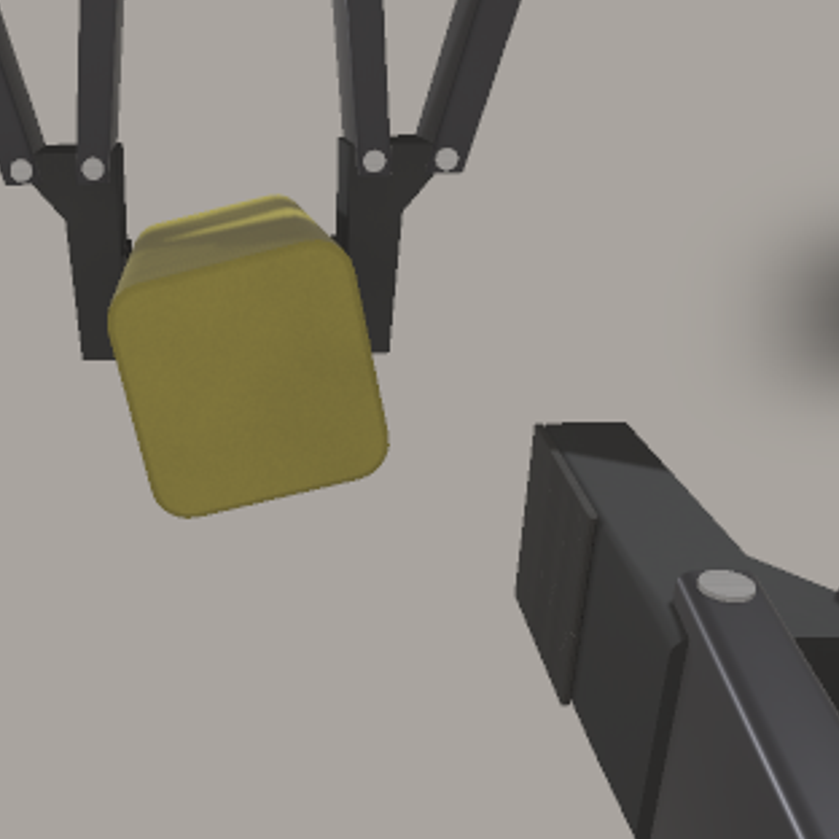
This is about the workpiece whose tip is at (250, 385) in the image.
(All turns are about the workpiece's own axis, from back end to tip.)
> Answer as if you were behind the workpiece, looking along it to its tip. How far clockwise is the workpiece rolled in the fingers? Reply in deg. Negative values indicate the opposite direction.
13
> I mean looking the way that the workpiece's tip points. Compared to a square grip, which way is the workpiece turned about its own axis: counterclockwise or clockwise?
clockwise
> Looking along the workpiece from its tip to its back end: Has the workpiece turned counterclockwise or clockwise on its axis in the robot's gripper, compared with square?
counterclockwise
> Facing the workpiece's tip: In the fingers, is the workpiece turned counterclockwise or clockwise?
counterclockwise
